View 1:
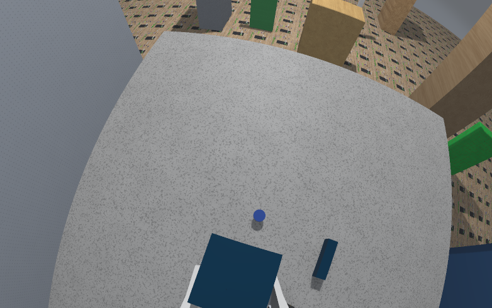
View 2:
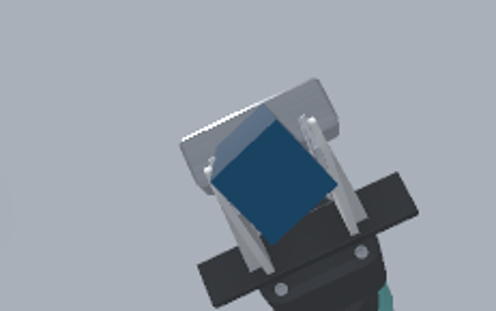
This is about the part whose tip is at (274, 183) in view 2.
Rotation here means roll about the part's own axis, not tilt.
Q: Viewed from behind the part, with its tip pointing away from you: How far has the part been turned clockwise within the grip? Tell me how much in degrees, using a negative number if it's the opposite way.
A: 18
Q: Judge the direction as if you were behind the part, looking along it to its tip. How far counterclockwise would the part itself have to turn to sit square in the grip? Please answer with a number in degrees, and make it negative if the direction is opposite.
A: 18
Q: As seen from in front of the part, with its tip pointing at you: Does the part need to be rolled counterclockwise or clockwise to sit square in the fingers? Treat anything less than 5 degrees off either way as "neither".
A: clockwise
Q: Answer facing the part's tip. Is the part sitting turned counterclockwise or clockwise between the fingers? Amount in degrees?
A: counterclockwise, 18 degrees
